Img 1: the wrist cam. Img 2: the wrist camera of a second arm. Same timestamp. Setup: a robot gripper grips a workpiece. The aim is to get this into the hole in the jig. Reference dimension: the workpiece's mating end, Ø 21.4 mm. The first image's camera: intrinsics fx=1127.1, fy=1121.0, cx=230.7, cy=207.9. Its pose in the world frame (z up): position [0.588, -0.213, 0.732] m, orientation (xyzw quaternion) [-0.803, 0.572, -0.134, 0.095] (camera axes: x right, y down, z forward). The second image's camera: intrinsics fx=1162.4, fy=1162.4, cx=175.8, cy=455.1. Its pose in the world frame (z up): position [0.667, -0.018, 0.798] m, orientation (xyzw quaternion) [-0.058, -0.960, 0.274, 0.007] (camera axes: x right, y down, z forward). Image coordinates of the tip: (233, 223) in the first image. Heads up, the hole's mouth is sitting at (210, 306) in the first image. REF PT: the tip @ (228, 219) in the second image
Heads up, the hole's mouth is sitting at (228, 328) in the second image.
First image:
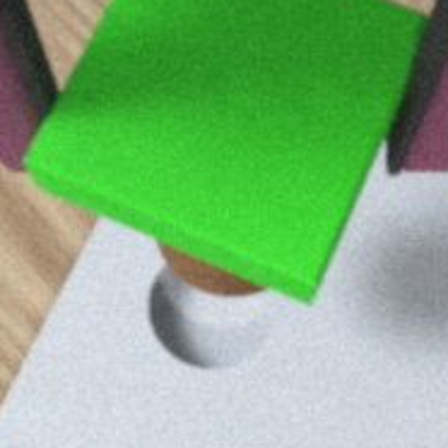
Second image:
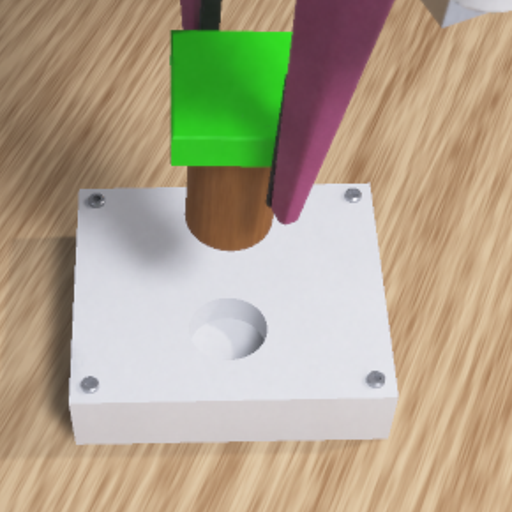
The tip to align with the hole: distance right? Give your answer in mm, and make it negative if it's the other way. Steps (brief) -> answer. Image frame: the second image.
Tip at (228, 219), hole at (228, 328)
Gap along the axis ≈ 44.7 mm
Pushed straight in, it lands at (225, 332)
Its miss has a component of 2.6 px left
Scale that way ≈ 3.62 px/mm
Offset = 2.6 / 3.62 = 0.7 mm
Final answer: 0.7
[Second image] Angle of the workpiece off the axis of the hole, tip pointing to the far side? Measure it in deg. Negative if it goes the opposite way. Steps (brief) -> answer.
If it were straight, the workpiece would be seen about 43° from end-on
It's seen about 38° from end-on
Its tail end leans 43 - 38 = 5° to the near side, so its tip points to the far side
Final answer: 5
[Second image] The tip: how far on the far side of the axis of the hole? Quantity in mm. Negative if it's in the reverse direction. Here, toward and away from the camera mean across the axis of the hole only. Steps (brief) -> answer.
The second image: tip at (228, 219), hole at (228, 328)
The first image: tip at (233, 223), hole at (210, 306)
Let g be the gap along the axis, d the offset away from the second image's camera, and s the offset to the right in the second image
s ≈ -0.7 mm
In the second image it looks 26.3 mm out along the axis: 0.62 g + 0.79 d = 26.3
In the first image it looks -1.4 mm across the axis (right is positive): 0.99 d - 0.11 s = -1.4
Solving: g = 44.3 mm, d = -1.5 mm
Final answer: -1.5
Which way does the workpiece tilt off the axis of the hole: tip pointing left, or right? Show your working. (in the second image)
Tip at (228, 219)
30 mm back along its center line: (237, 134)
If it were straight, that would be at (231, 124)
The difference has a component of 7.1 px right
At about 4.54 px/mm, that's 7.1 / 4.54 = 1.6 mm
Its tail end leans asin(1.6 / 30) = 3° that way, so its tip points left
Final answer: Left
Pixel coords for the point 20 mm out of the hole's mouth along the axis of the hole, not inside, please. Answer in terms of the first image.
(222, 278)
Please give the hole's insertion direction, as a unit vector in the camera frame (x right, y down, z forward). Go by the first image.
[-0.11, 0.31, 0.95]
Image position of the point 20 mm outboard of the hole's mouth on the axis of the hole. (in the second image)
(229, 281)
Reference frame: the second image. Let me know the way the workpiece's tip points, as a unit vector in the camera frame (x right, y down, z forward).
[-0.03, 0.44, 0.90]
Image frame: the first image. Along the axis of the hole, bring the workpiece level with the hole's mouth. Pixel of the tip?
(205, 298)
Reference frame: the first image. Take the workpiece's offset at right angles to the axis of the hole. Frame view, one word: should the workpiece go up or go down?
down
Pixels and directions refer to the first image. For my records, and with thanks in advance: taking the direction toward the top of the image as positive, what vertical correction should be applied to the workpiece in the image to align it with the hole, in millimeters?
-1.3 mm
